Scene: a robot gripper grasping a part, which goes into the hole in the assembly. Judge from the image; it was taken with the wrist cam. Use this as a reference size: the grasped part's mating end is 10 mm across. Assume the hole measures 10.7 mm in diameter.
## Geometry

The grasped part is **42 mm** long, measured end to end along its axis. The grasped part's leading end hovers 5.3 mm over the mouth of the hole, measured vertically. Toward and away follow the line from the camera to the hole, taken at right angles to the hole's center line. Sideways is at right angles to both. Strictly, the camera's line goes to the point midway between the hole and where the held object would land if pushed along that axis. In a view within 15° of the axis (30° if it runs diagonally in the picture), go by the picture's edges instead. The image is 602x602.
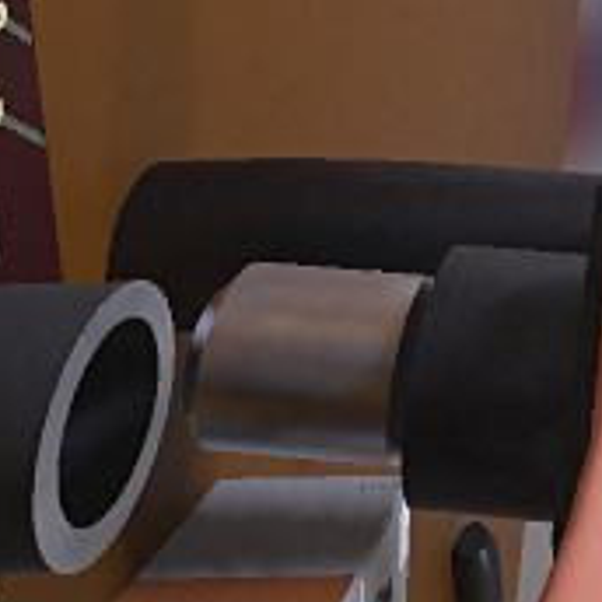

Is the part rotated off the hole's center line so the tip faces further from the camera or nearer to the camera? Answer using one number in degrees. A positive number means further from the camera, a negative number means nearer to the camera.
0.9
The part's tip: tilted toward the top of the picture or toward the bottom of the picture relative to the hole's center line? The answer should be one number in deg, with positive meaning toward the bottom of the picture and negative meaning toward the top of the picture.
-5.2
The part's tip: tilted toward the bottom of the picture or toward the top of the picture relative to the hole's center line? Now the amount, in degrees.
up, 5.2°
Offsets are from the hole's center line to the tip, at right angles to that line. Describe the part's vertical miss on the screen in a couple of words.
Too far up
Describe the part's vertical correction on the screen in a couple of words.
Move it down
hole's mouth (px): x=111, y=417
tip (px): x=213, y=349
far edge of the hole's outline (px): x=152, y=414
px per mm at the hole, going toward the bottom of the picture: 20.5
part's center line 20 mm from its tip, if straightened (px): x=540, y=343
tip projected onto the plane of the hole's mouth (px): x=125, y=351
